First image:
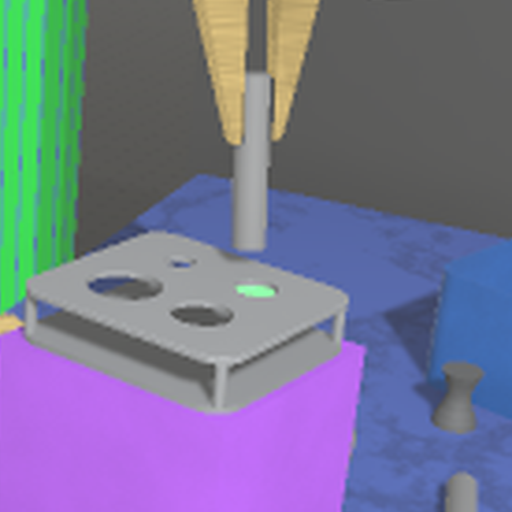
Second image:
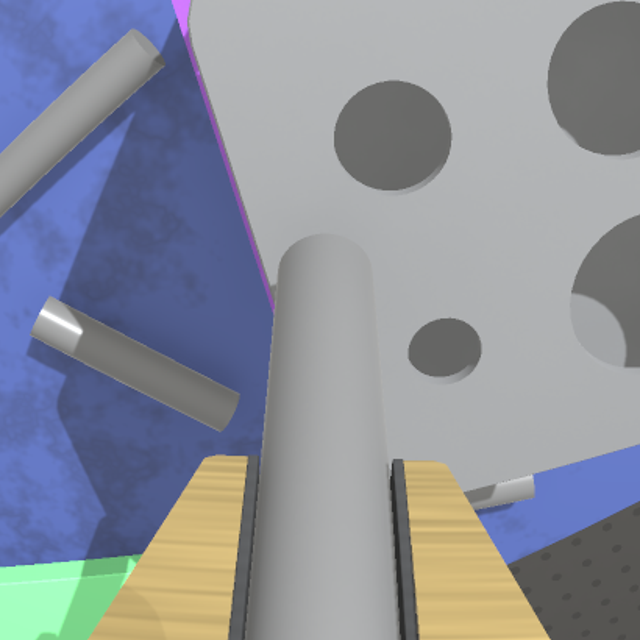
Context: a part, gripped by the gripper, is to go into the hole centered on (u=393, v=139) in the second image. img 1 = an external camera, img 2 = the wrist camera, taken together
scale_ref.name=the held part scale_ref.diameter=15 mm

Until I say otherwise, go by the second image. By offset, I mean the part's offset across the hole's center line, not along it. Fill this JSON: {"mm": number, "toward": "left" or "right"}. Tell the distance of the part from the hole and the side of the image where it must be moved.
{"mm": 15.6, "toward": "right"}

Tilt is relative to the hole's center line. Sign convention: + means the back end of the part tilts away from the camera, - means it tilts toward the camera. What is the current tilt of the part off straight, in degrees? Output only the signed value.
+8

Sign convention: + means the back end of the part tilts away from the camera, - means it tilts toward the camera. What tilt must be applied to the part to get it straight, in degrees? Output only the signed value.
-8

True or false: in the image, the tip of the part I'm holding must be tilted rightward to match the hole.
False

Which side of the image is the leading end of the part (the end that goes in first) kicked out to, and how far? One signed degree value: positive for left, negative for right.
-4°

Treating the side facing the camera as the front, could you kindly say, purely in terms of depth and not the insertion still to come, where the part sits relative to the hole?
Behind it

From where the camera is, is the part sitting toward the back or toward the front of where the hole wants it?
back
